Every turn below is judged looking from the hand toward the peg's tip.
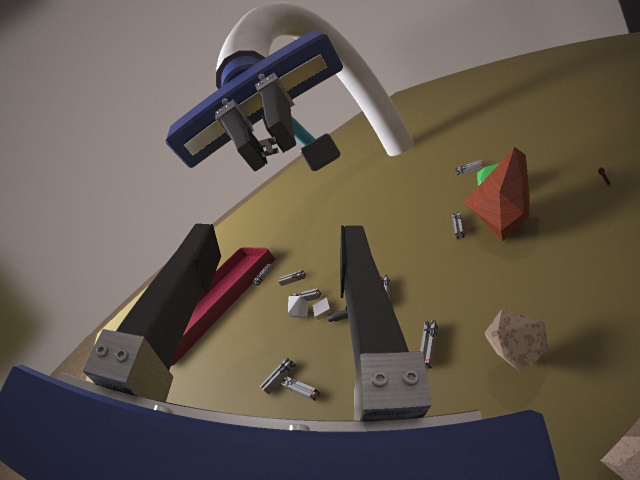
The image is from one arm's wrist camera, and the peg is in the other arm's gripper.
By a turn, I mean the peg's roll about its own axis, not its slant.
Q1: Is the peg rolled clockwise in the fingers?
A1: no
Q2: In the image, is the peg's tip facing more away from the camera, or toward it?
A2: toward
